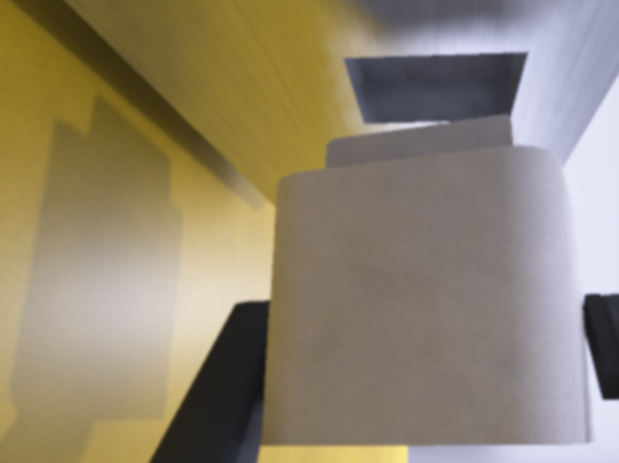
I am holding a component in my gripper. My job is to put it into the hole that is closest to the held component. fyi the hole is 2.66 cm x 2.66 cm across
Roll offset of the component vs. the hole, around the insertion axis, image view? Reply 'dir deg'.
ccw 15
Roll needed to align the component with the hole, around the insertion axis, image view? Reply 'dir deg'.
cw 15
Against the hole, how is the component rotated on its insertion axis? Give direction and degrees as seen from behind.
Anticlockwise 15°
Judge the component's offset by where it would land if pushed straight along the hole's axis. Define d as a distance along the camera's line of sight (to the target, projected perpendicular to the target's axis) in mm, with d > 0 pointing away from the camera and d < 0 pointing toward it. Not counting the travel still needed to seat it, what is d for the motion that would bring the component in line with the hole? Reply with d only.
2.9
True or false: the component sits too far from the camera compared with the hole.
False
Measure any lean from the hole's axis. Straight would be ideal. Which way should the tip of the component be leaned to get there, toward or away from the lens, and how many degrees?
Toward the lens, 5°
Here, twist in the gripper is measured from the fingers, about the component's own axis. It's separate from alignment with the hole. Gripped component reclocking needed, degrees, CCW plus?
-15°
